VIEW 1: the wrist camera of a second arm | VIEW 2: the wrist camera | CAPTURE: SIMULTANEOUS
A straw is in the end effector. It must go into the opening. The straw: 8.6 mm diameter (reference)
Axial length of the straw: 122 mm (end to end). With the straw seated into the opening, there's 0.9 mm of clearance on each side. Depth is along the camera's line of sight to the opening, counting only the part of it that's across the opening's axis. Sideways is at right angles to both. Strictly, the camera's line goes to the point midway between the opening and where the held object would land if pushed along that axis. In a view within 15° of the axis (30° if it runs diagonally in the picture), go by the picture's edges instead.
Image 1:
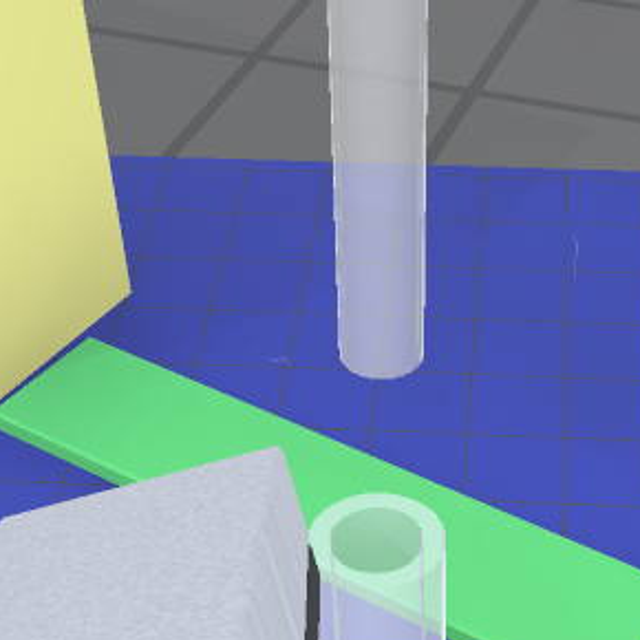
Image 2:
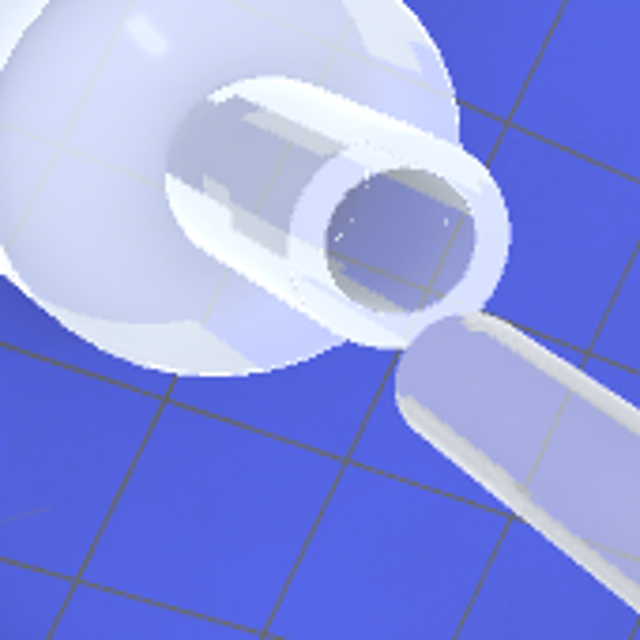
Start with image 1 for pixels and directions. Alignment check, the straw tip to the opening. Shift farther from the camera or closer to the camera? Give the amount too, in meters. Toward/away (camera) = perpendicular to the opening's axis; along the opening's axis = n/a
Closer, 0.0056 m

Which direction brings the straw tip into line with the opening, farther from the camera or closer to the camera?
Closer

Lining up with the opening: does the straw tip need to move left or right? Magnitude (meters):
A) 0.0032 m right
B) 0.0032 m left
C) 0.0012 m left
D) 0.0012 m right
C

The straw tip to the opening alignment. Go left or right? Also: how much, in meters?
Left, 0.0012 m

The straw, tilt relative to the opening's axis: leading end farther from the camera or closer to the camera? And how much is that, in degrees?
Closer, 1.8°

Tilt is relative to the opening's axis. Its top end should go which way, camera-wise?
Toward the camera.

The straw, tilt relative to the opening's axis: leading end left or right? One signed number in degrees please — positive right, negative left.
-0.8
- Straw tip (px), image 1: (381, 353)
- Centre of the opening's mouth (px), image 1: (376, 539)
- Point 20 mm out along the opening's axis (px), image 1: (371, 394)
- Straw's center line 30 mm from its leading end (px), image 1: (378, 73)
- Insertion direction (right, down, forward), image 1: [0.01, 0.70, 0.72]
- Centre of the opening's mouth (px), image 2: (401, 241)
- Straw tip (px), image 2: (464, 378)
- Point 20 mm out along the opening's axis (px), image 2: (507, 296)
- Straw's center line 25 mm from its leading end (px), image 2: (613, 487)
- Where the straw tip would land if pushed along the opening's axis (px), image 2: (357, 314)
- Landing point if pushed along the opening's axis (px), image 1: (385, 504)

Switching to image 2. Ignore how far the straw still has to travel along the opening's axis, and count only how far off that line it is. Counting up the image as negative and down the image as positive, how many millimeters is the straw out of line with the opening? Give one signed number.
+5.8 mm
